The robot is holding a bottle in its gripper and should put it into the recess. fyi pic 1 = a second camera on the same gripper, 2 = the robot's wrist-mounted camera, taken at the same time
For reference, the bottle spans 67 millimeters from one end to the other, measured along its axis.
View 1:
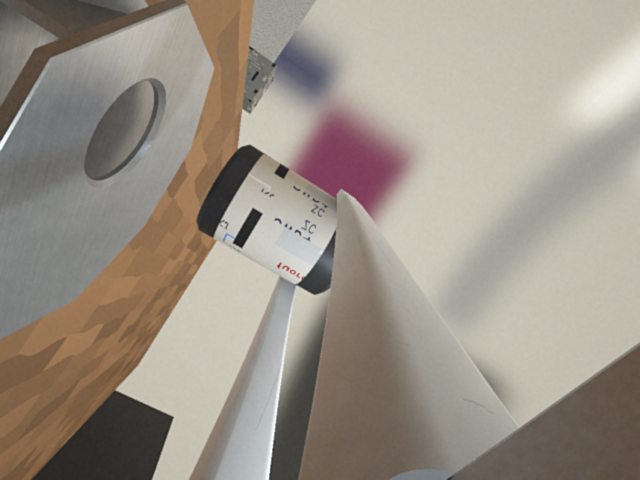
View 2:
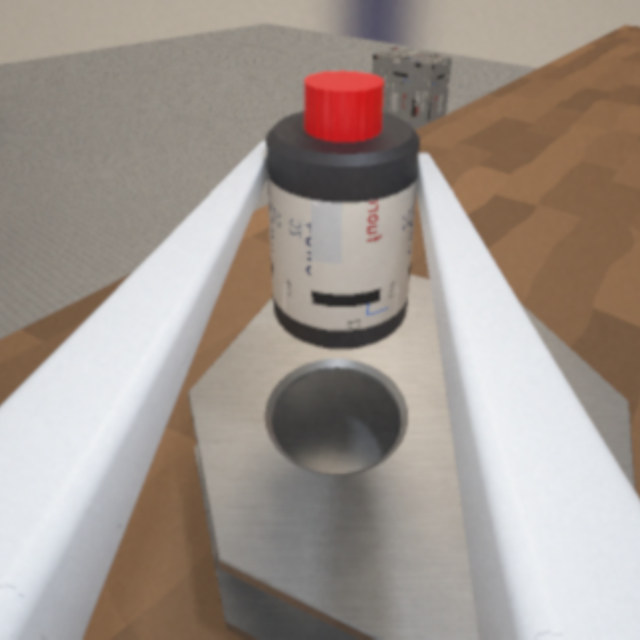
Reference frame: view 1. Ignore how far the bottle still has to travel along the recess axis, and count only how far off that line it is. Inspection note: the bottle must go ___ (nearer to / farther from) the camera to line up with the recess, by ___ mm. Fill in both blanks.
Nearer to, 4 mm
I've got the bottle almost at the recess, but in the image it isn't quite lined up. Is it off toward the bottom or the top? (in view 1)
top
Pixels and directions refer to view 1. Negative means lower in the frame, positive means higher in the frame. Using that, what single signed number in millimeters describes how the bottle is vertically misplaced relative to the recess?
+2 mm
